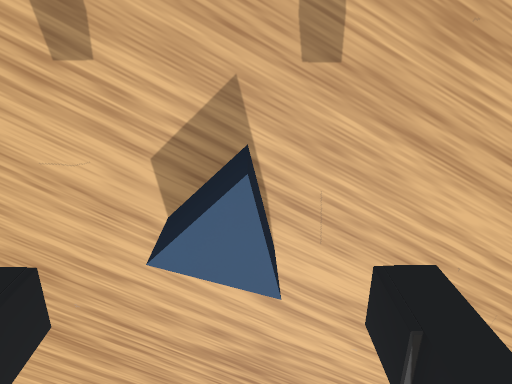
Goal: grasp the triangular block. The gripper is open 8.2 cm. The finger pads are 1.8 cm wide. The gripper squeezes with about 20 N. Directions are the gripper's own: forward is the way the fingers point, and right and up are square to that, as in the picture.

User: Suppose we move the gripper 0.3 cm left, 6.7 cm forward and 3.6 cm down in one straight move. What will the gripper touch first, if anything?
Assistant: Nothing
